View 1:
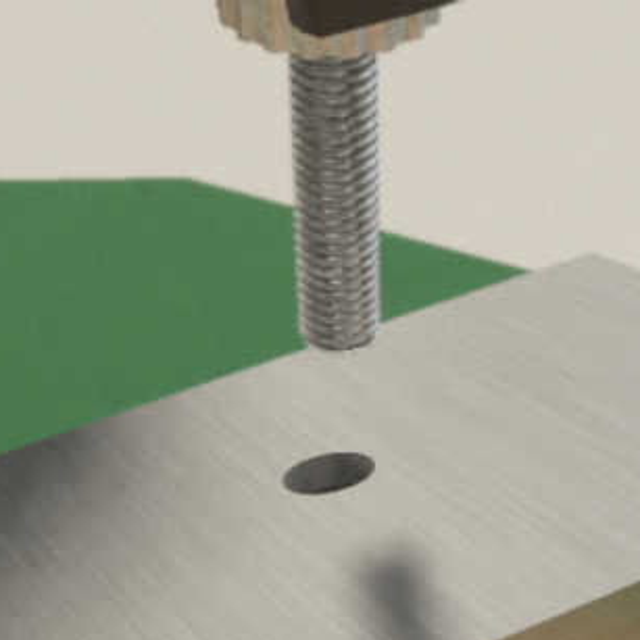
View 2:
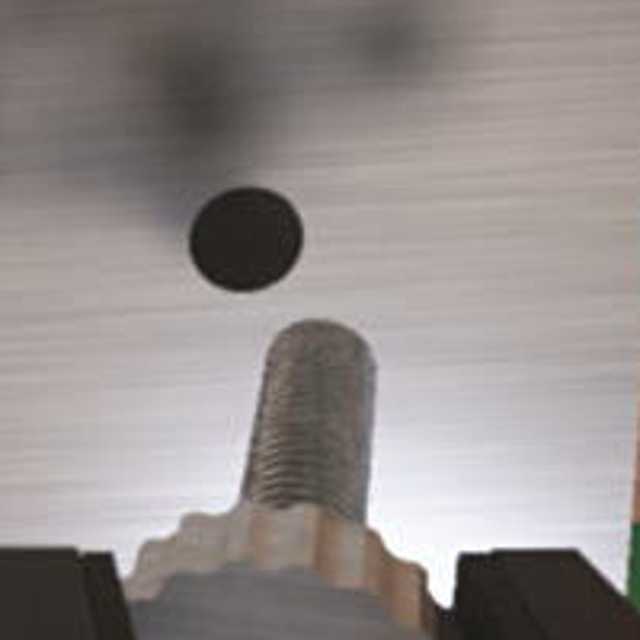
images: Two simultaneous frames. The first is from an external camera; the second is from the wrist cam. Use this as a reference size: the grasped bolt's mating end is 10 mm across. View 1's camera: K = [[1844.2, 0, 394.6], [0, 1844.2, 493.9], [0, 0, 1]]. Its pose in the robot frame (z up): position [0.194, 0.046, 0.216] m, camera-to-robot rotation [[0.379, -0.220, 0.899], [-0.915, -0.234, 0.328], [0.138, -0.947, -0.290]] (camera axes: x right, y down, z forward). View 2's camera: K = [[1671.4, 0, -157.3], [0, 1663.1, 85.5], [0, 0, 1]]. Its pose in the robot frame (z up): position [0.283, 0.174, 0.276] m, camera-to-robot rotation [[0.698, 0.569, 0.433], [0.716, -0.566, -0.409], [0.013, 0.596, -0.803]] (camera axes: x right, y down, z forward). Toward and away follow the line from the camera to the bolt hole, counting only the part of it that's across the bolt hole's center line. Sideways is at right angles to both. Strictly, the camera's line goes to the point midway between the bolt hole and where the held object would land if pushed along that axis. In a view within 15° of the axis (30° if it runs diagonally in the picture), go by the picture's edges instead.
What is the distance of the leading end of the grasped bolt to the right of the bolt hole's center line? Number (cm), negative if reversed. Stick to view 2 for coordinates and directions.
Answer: 0.0
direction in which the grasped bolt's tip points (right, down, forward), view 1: [0.00, 0.75, 0.66]
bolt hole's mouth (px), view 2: (246, 240)
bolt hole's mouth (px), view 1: (328, 473)
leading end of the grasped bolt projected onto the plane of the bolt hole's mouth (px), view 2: (281, 296)
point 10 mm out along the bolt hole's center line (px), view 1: (313, 397)
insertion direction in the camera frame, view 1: [0.17, 0.89, 0.43]
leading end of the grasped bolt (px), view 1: (339, 333)
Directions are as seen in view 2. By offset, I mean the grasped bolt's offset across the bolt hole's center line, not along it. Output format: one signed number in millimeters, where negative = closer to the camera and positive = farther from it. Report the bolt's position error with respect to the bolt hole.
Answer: 7
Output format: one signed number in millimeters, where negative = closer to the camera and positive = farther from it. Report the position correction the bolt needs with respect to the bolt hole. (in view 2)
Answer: -7
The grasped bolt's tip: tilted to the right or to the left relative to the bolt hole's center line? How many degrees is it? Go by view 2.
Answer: 16° right
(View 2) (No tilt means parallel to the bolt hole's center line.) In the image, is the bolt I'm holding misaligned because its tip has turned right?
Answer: Yes
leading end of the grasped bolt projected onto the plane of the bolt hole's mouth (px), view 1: (362, 447)
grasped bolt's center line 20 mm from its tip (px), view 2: (306, 479)
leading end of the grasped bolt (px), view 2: (320, 364)
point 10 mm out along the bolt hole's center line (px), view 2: (269, 280)
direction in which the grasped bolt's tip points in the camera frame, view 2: [0.32, -0.32, 0.89]
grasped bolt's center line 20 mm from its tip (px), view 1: (336, 190)
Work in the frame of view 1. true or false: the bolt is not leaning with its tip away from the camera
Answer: false
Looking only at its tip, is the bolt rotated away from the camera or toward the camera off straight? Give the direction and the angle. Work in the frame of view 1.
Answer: Away from the camera, 16°
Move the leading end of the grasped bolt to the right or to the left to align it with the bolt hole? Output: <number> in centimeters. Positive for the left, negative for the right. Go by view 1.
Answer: 0.5
